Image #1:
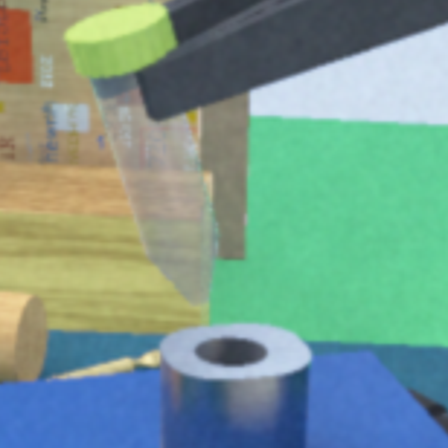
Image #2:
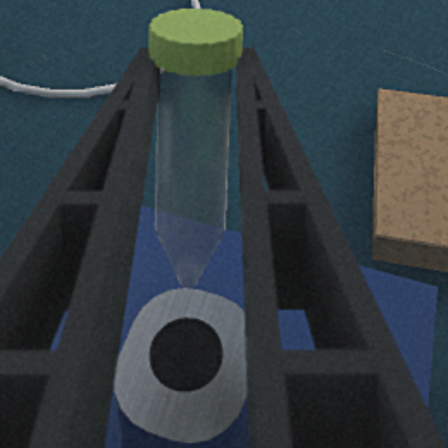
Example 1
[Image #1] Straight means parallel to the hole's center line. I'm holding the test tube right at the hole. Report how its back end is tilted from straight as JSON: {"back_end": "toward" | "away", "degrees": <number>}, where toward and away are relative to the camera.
{"back_end": "toward", "degrees": 7}
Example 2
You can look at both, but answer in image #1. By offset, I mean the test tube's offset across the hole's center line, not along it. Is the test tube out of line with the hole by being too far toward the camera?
Yes
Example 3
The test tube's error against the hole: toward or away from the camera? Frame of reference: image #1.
Toward
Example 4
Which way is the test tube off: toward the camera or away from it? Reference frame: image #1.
Toward the camera, 3.9 mm.
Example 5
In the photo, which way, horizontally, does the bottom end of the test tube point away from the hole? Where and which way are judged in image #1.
Right
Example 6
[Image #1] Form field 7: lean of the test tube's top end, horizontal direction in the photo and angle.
Left, 15°
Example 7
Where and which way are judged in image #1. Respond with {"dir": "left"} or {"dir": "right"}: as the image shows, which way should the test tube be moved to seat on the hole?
{"dir": "right"}
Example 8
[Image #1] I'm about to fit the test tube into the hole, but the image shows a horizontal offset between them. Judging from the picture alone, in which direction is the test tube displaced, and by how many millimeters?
Left, 7.0 mm.
